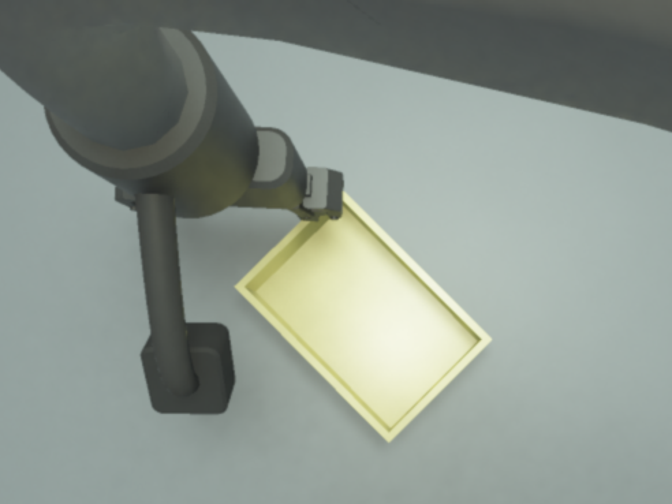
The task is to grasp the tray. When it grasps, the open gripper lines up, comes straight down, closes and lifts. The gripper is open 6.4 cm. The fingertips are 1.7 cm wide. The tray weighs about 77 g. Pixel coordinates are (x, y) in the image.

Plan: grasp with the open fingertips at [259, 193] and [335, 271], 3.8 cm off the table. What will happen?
The fingers miss it, and close on air.
